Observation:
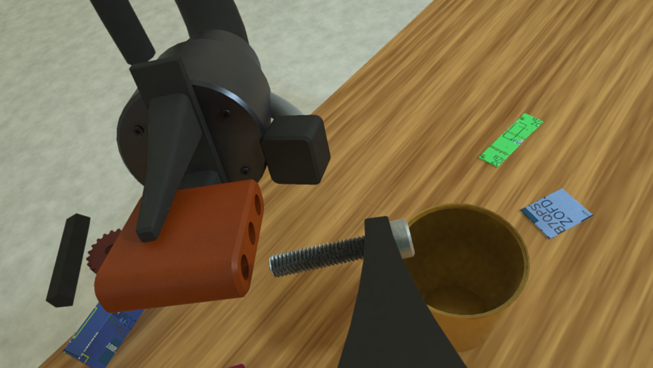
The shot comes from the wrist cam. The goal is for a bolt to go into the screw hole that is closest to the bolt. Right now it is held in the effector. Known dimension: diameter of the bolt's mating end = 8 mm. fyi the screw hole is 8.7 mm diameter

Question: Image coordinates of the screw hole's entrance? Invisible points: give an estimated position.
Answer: (244, 267)
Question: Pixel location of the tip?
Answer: (272, 266)
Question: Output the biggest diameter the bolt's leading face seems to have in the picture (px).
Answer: 23 px
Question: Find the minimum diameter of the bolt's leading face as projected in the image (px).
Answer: 7 px
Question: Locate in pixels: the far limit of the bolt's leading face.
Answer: (276, 266)
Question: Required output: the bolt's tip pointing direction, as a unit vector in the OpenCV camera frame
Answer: [-0.96, 0.23, 0.16]
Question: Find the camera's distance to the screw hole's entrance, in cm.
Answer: 15.5 cm
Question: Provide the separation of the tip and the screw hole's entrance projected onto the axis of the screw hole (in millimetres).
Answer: 10 mm
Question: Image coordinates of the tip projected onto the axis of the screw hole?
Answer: (273, 263)
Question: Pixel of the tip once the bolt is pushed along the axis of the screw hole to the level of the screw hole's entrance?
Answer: (244, 270)
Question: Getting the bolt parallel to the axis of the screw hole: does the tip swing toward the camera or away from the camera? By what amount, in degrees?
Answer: Toward, 5°
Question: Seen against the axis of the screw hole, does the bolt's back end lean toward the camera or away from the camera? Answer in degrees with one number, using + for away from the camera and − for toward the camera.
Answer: -5
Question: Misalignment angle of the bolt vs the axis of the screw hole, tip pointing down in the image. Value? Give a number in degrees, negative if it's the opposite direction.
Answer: +5
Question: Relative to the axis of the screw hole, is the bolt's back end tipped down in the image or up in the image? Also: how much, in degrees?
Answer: Up, 5°
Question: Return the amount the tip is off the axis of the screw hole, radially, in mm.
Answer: 1 mm
